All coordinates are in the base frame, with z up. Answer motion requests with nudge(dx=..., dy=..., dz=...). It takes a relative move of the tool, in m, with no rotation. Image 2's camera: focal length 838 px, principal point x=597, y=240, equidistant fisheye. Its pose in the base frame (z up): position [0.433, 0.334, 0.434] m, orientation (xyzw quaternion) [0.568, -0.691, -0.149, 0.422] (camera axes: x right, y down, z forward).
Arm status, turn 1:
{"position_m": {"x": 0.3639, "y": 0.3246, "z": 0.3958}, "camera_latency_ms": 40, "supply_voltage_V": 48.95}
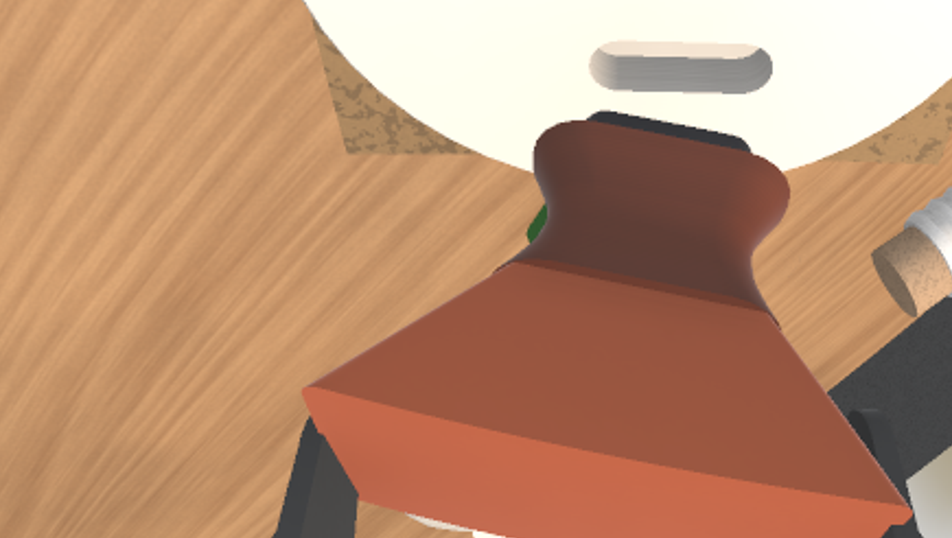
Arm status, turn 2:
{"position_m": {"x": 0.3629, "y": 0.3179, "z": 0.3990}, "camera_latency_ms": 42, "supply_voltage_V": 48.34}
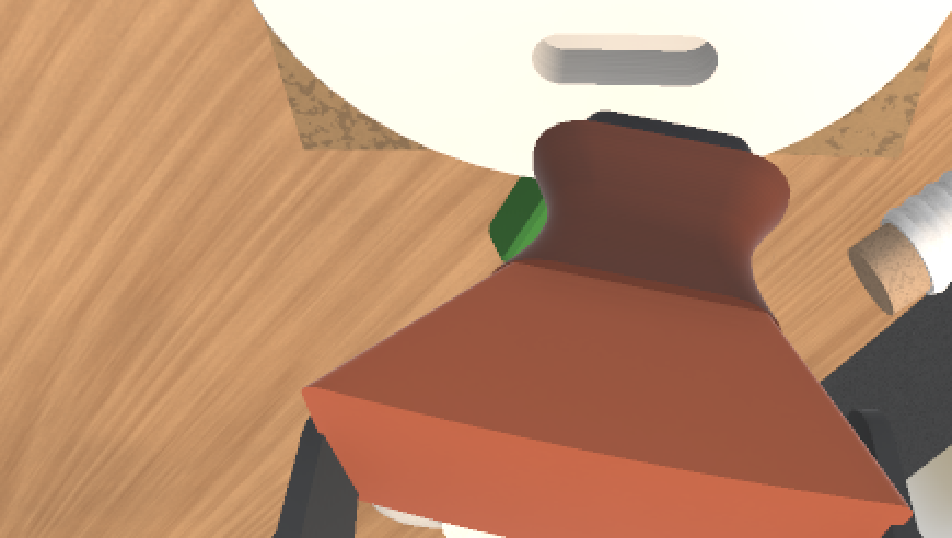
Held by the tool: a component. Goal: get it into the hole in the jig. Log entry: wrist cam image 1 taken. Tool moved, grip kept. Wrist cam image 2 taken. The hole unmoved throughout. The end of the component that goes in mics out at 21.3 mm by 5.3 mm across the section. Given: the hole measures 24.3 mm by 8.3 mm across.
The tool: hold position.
nudge(dx=0.0000, dy=0.0000, dz=0.0000)
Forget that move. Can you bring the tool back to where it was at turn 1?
nudge(dx=0.0010, dy=0.0067, dz=-0.0032)
